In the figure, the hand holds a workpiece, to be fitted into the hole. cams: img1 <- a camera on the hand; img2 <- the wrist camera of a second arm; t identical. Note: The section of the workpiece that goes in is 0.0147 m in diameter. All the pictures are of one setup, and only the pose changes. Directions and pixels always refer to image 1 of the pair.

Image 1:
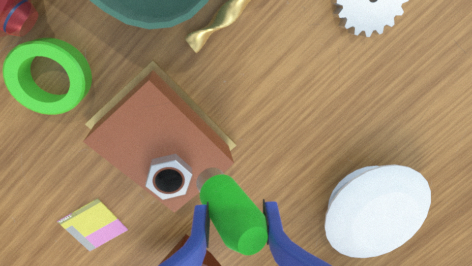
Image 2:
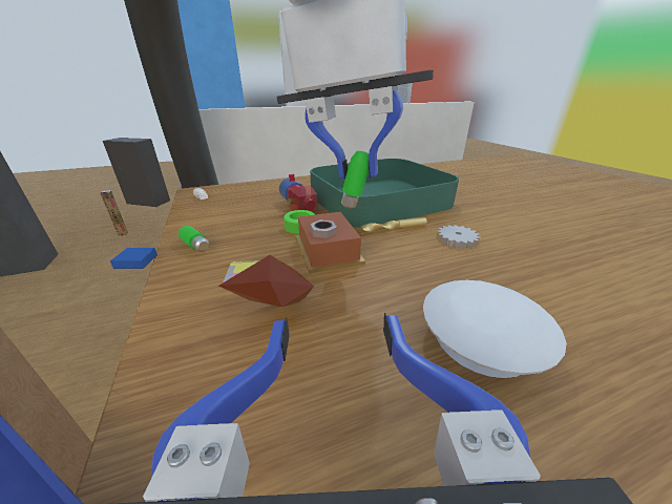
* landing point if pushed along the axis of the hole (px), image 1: [206, 160]
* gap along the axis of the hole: 19 mm

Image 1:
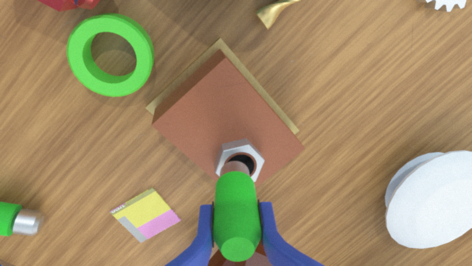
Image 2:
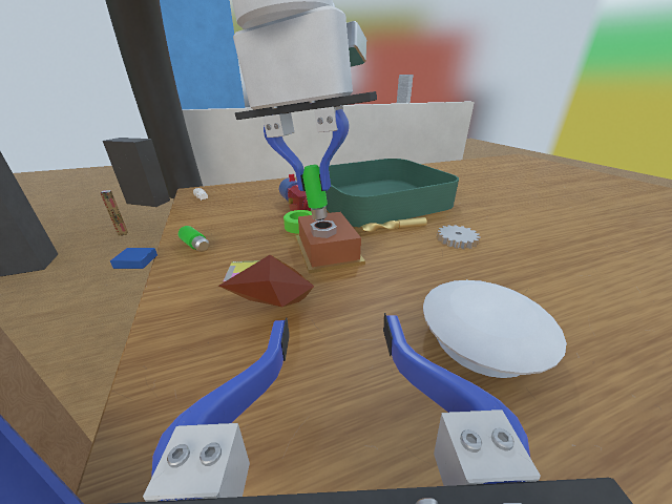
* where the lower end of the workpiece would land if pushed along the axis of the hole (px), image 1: [232, 165]
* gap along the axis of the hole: 6 mm
